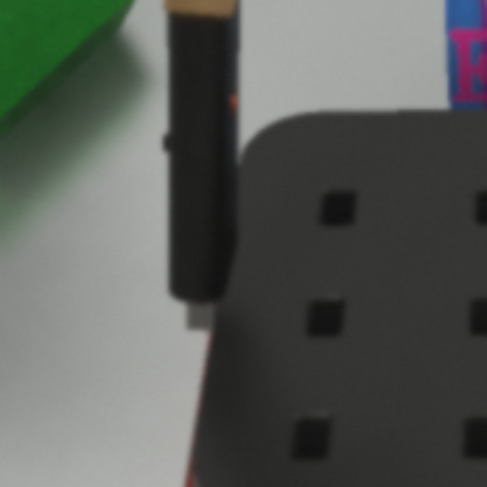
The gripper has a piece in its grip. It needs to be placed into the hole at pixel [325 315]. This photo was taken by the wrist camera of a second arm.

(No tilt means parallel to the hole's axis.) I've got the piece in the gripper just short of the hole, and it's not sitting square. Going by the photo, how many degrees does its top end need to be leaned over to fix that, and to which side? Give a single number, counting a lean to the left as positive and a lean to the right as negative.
6°

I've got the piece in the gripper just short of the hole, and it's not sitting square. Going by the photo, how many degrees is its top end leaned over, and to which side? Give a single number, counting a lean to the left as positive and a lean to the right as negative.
-6°

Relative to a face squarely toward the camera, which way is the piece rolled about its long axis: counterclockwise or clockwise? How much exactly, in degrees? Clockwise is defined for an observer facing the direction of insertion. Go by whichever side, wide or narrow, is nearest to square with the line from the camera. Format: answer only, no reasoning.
clockwise, 8 deg

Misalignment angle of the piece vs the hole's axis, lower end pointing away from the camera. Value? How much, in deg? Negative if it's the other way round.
-5

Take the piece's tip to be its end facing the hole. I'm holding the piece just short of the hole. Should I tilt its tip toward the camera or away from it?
Away from the camera.

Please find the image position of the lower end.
(202, 316)

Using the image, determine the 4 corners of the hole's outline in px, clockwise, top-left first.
(310, 297), (344, 296), (339, 335), (305, 335)

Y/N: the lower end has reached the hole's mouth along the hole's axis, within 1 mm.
yes

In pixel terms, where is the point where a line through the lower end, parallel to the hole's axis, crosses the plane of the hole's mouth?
(203, 321)

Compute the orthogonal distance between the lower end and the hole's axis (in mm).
9.6 mm
